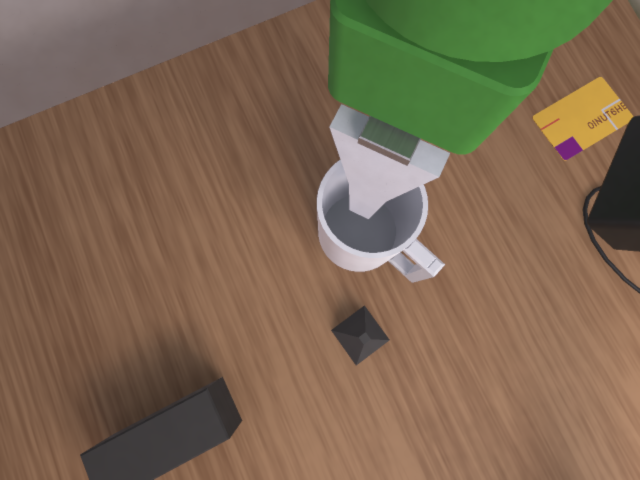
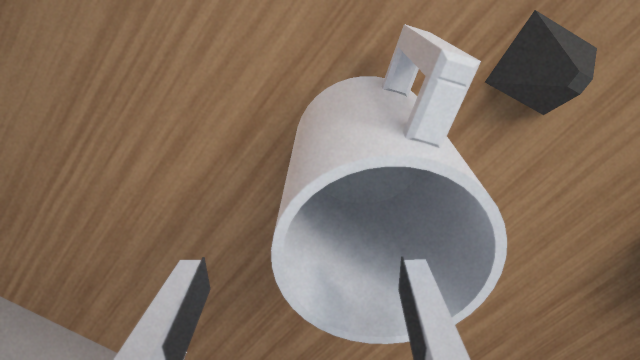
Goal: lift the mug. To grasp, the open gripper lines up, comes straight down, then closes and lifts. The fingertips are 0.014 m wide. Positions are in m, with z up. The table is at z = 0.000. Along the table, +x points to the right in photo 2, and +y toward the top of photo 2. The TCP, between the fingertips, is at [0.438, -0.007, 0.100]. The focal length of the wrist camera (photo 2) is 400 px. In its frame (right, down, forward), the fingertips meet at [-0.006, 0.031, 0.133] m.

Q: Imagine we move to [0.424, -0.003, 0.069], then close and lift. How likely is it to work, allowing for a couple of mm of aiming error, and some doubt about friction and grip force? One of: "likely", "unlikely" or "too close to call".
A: likely
